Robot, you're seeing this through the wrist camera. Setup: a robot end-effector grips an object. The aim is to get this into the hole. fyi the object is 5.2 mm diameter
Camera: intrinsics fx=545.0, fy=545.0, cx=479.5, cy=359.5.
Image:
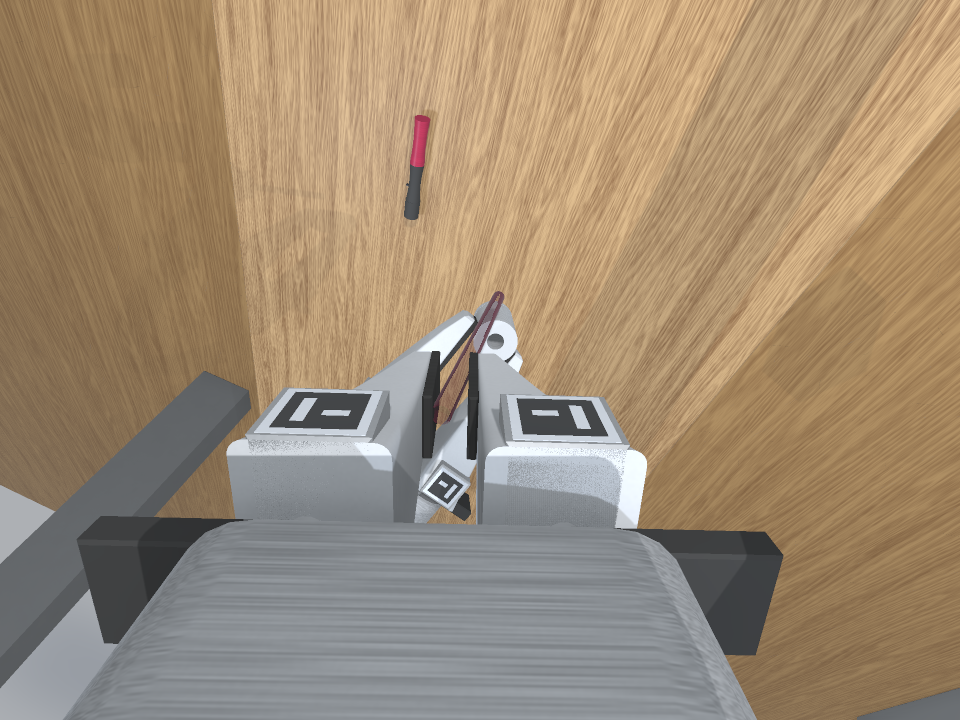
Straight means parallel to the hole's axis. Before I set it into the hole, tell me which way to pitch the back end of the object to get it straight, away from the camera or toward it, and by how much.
Away from the camera by 2°
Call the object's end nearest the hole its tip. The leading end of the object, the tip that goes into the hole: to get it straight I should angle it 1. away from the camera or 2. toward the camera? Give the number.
2
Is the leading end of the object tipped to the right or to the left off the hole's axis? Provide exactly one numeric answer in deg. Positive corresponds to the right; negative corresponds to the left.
+9
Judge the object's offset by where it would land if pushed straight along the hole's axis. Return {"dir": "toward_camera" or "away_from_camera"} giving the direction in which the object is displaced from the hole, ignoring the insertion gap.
{"dir": "toward_camera"}
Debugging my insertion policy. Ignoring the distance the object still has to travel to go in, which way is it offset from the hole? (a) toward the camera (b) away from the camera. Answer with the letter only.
a
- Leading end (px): [498, 297]
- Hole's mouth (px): [495, 341]
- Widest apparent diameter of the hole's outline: 17 px
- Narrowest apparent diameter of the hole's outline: 16 px
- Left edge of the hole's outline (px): [487, 342]
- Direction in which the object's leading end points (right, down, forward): [0.15, -0.34, 0.93]
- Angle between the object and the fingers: 9 degrees
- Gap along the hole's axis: 0.6 mm
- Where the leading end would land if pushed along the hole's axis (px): [498, 296]
